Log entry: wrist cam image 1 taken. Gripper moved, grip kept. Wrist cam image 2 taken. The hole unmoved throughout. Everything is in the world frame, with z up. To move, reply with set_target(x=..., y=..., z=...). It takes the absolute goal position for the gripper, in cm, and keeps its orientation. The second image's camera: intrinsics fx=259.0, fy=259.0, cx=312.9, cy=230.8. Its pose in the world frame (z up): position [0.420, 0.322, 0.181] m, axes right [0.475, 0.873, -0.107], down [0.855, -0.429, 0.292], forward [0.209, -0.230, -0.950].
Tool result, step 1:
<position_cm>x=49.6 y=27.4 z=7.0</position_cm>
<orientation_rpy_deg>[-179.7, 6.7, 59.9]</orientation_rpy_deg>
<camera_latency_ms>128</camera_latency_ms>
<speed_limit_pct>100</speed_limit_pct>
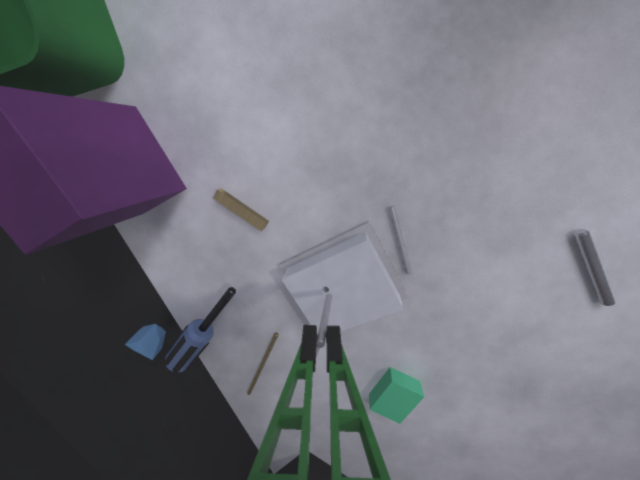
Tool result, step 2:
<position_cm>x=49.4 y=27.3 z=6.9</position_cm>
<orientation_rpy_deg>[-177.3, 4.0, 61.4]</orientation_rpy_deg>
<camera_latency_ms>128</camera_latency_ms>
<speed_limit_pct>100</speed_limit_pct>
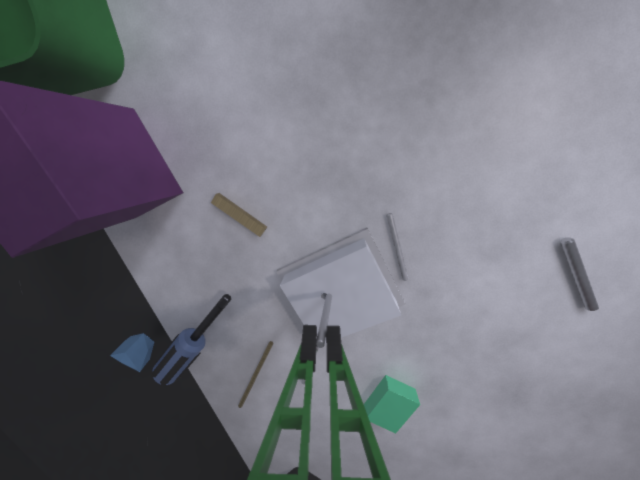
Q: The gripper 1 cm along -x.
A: set_target(x=48.4, y=27.3, z=6.9)
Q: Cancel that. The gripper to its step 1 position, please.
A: set_target(x=49.6, y=27.4, z=7.0)
